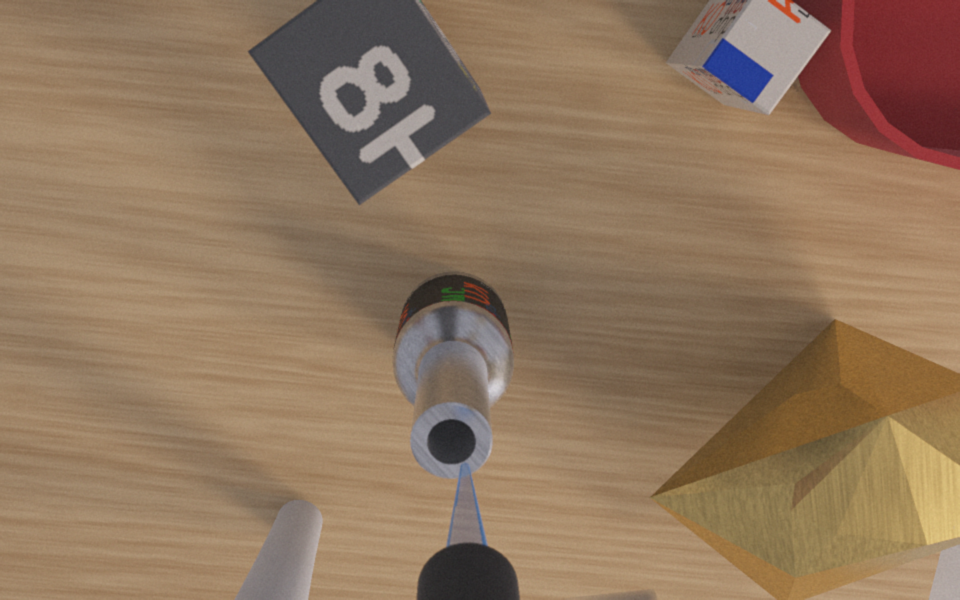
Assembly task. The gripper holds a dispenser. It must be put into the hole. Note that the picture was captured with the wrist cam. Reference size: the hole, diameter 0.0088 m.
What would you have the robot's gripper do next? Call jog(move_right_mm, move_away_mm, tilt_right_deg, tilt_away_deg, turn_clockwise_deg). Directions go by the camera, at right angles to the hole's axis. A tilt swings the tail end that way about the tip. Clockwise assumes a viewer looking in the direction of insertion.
jog(-2.4, 0.3, 0, 0, 0)
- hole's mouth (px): [451, 442]
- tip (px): [465, 466]
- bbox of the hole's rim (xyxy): [426, 419, 475, 464]
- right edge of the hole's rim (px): [475, 442]
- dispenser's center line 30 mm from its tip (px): [467, 558]
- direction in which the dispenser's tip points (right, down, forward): [-0.02, -0.26, 0.97]
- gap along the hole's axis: 11.2 mm
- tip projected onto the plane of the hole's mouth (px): [464, 440]
